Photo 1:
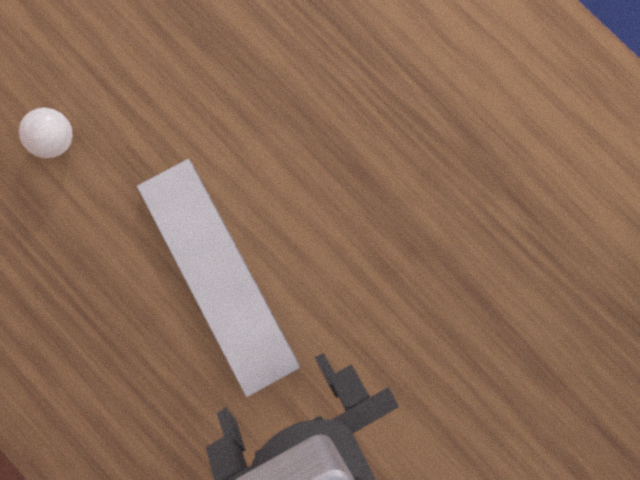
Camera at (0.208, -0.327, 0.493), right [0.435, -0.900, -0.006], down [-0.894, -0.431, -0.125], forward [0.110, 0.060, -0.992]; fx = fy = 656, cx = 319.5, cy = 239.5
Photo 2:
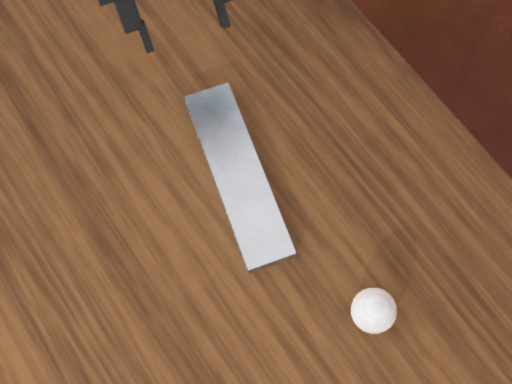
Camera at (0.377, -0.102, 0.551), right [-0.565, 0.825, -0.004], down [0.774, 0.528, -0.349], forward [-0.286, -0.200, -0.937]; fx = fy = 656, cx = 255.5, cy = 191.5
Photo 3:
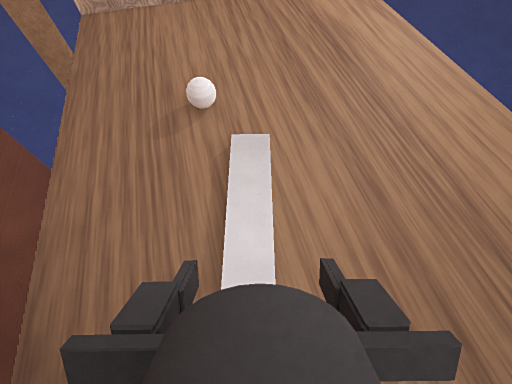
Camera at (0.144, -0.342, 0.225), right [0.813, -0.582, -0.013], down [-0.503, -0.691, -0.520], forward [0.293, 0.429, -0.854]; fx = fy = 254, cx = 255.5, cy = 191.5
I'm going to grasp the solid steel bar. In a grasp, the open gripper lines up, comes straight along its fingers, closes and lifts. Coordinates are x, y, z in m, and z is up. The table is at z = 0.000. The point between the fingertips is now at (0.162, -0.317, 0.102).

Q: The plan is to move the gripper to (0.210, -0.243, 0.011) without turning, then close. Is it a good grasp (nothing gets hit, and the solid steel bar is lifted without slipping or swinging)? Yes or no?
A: Yes

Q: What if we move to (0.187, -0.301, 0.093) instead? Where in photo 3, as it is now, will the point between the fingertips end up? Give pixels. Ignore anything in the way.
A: (278, 223)

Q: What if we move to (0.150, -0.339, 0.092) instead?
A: (266, 329)

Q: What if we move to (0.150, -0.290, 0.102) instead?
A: (209, 241)

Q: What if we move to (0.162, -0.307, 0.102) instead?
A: (246, 254)

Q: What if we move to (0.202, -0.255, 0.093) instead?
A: (252, 160)

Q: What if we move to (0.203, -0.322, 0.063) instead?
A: (315, 254)

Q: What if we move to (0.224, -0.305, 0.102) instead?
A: (334, 189)
